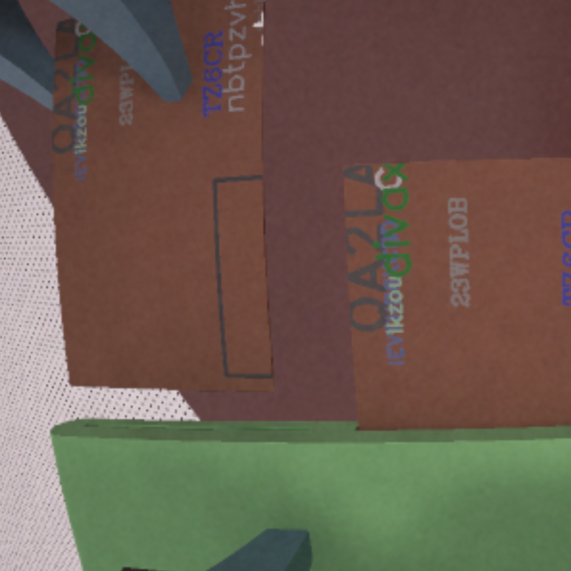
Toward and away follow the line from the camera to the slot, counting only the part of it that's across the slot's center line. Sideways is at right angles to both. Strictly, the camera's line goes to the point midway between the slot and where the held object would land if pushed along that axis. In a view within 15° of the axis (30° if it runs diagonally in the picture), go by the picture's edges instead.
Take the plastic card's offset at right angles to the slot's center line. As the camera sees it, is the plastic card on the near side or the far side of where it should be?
the far side

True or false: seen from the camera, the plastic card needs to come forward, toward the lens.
True

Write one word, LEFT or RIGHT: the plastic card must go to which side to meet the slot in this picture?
RIGHT

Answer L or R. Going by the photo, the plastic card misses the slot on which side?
L

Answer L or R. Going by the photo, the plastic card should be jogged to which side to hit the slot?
R
